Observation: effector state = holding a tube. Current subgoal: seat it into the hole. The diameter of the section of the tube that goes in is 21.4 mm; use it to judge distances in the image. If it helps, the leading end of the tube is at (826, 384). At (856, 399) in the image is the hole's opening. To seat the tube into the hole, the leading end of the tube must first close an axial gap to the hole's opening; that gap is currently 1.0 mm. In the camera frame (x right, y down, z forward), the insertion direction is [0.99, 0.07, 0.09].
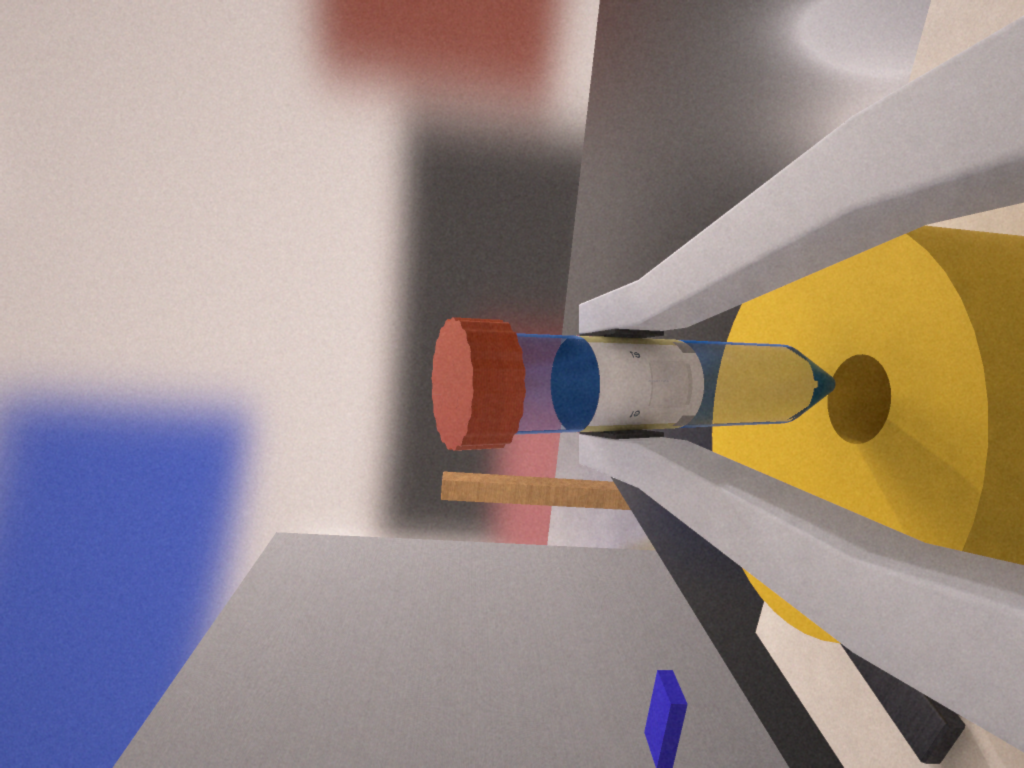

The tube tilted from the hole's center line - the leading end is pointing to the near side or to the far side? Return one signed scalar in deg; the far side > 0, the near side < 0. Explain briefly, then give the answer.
If it were straight, the tube would be seen about 56° from end-on
It's seen about 36° from end-on
Its back end leans 56 - 36 = 20° to the near side, so its leading end points to the far side
Answer: +20
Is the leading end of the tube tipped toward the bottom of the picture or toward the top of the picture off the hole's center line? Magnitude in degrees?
up, 3°
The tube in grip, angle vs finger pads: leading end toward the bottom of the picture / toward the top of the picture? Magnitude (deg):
0°
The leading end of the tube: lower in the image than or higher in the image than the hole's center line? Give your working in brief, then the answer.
Leading end at (826, 384), hole at (856, 399)
Gap along the axis ≈ 1.0 mm
Pushed straight in, it lands at (830, 384)
Its miss has a component of 12.7 px toward the top of the picture
Scale that way ≈ 3.65 px/mm
Offset = 12.7 / 3.65 = 3.5 mm
Answer: higher
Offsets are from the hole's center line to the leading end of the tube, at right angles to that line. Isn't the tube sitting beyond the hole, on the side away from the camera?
Yes
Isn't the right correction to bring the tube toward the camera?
Yes
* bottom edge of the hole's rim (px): (852, 443)
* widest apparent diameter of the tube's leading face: 19 px
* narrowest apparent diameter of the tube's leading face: 17 px
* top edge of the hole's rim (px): (861, 354)
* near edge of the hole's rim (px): (890, 402)
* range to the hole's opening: 17.4 cm
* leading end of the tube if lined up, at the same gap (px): (853, 398)
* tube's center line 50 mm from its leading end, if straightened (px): (655, 370)
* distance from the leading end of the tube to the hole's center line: 11.8 mm
